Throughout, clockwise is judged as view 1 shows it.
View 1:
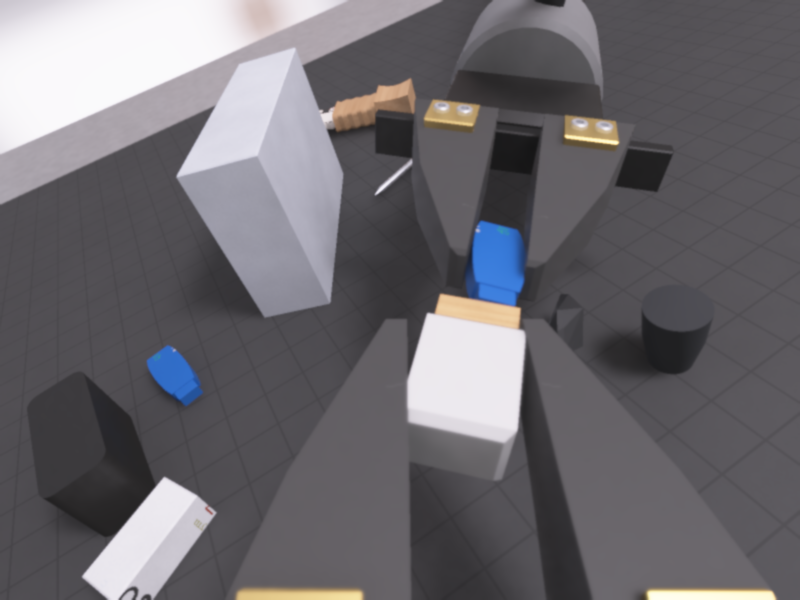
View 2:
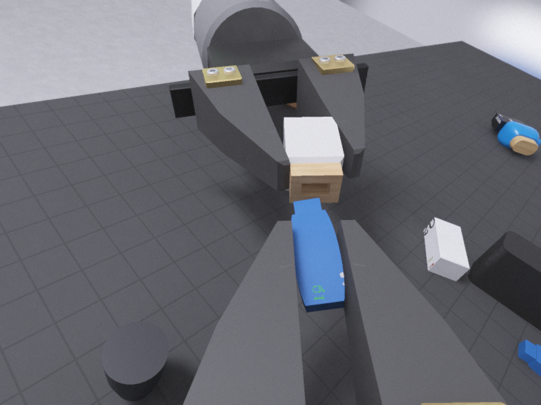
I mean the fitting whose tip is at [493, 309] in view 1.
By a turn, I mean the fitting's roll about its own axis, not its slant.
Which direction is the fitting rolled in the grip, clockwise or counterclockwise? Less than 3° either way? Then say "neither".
clockwise
